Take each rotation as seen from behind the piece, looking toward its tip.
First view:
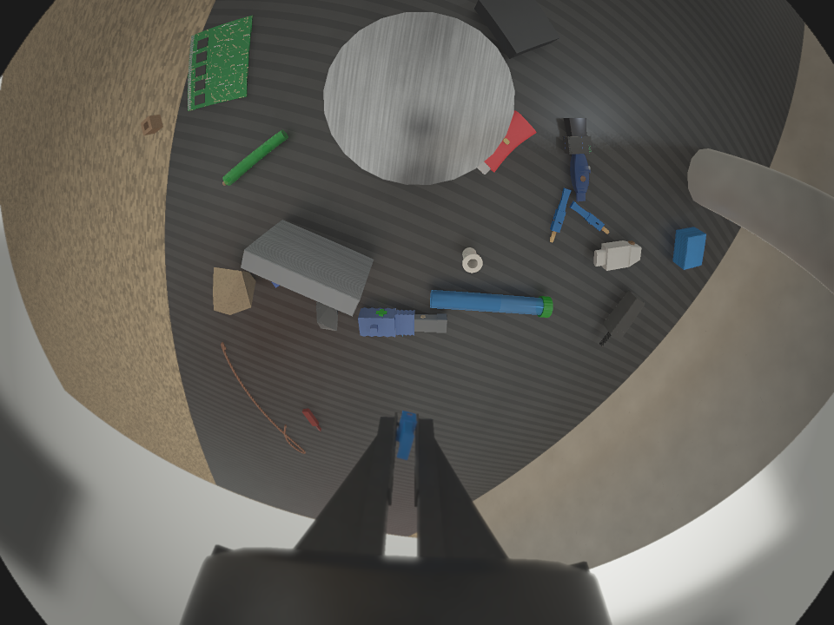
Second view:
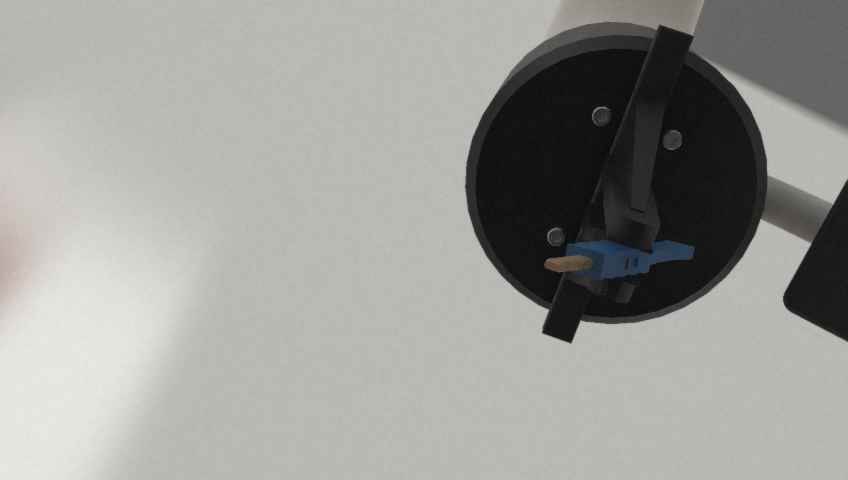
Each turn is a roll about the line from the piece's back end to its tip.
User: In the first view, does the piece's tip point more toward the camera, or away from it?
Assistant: Away
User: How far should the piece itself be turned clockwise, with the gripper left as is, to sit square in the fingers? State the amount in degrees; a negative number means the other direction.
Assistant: -12.6
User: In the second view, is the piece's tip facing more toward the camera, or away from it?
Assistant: Toward
